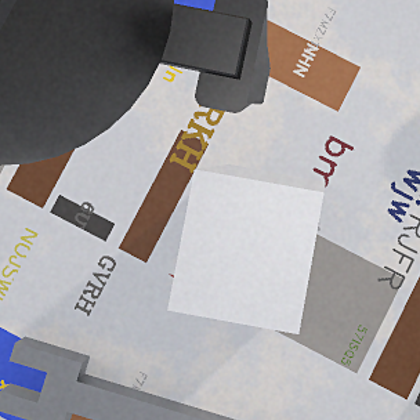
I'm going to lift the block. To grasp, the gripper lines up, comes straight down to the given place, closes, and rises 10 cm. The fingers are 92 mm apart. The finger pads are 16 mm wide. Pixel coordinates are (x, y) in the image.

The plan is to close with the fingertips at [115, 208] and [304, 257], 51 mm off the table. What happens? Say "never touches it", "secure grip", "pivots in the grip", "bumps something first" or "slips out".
bumps something first
